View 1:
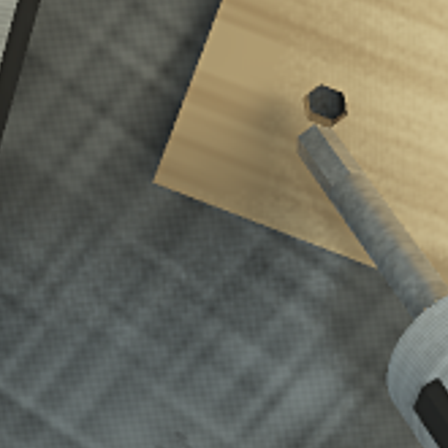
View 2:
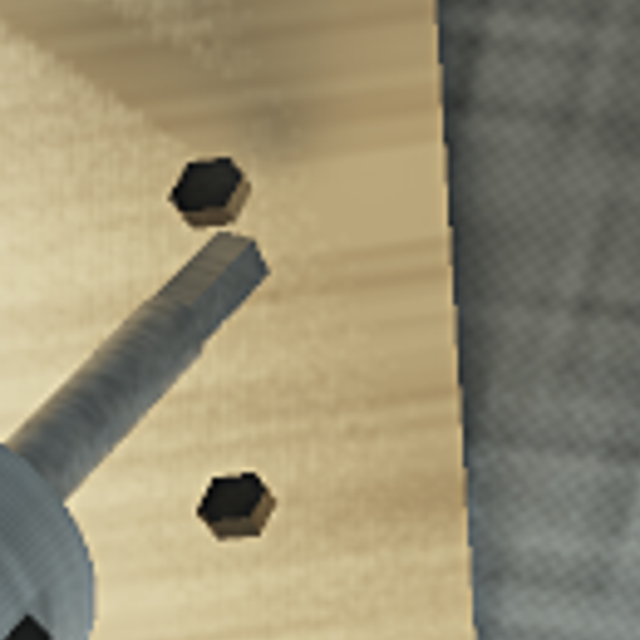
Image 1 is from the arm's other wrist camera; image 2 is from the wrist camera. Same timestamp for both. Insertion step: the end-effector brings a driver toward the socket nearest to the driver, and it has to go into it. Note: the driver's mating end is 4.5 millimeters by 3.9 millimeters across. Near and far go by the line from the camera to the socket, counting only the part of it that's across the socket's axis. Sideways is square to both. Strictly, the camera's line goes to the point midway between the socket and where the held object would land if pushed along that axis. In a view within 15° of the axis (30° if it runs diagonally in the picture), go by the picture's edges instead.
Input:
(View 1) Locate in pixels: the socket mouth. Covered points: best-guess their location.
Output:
[325, 106]
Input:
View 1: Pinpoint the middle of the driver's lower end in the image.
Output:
[313, 139]
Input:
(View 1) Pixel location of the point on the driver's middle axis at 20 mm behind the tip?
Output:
[389, 245]
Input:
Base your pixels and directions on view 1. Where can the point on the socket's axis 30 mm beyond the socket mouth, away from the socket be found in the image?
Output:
[271, 215]
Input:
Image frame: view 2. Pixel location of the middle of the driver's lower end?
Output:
[236, 260]
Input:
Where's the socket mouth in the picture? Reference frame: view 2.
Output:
[210, 193]
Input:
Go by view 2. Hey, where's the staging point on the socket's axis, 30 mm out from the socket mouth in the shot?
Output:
[325, 417]
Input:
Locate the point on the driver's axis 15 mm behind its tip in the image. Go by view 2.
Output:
[133, 368]
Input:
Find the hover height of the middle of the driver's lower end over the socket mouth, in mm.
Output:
9.6
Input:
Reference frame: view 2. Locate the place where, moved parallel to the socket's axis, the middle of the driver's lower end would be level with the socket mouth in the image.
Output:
[202, 194]
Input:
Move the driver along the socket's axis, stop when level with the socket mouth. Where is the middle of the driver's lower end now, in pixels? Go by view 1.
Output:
[329, 107]
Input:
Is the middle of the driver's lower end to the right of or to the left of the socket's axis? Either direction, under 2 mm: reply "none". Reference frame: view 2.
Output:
none
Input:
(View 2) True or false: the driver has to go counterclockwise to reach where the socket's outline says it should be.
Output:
True.
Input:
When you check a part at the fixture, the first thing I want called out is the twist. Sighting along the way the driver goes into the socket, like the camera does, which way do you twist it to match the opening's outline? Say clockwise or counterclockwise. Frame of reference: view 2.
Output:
counterclockwise
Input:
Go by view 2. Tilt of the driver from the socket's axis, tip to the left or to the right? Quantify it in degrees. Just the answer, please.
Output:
32° right
